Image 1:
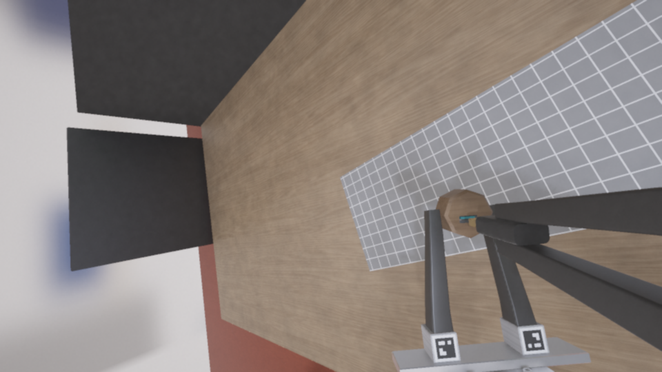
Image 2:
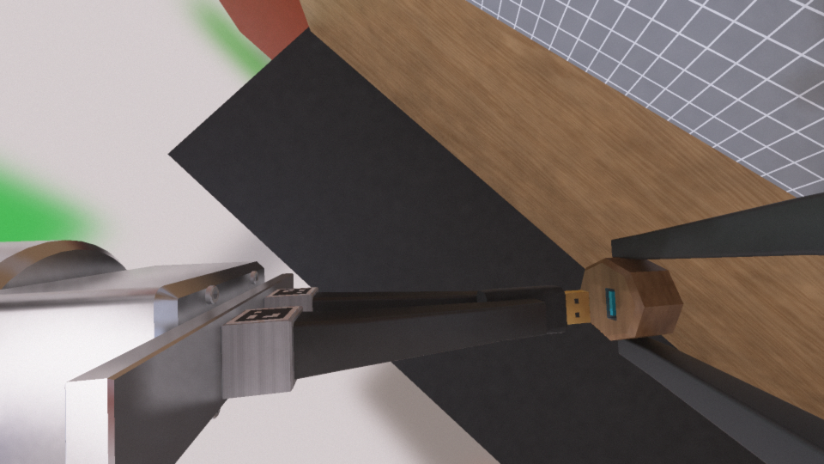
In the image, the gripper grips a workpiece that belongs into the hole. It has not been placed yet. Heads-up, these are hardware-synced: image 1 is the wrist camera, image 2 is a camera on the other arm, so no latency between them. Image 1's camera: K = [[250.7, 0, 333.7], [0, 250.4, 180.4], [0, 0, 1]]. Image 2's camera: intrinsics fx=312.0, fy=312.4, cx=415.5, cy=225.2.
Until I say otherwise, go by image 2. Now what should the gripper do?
It's lined up and straight, so push it straight in.
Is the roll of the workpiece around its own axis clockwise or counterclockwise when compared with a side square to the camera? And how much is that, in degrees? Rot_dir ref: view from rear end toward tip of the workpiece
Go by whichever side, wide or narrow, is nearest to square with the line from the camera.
14° clockwise
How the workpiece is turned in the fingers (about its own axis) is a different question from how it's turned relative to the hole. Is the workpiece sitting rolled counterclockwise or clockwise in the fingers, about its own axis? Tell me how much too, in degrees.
2° counterclockwise
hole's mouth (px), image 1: [468, 219]
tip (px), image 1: [477, 221]
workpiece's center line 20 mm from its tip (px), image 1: [498, 226]
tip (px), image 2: [586, 305]
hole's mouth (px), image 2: [610, 303]
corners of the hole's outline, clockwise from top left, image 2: [605, 287], [614, 289], [616, 321], [607, 318]
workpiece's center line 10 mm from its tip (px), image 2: [563, 307]
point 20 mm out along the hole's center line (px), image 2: [566, 307]
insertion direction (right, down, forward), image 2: [0.99, -0.03, 0.17]
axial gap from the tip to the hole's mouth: 11 mm
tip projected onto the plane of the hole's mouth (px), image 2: [610, 303]
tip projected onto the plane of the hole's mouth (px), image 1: [468, 219]
